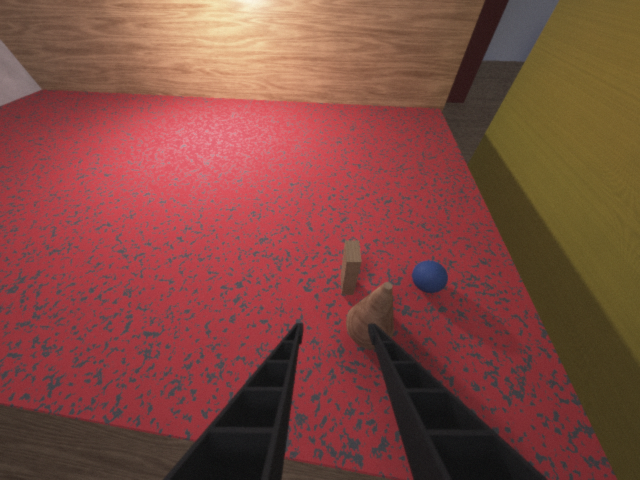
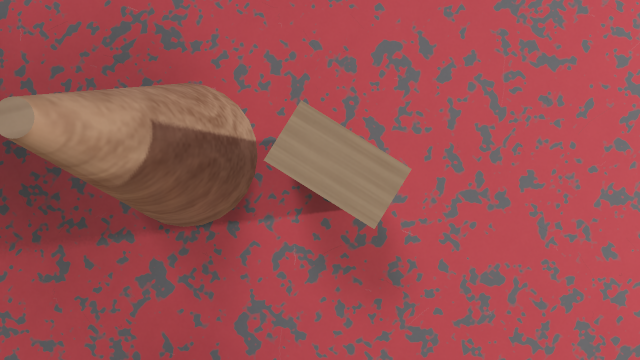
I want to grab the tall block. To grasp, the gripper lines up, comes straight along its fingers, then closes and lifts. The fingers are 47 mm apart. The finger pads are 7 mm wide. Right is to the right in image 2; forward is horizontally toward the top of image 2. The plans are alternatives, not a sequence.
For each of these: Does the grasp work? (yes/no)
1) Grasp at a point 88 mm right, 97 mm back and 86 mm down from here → yes
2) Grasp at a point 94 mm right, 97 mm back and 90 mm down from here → yes
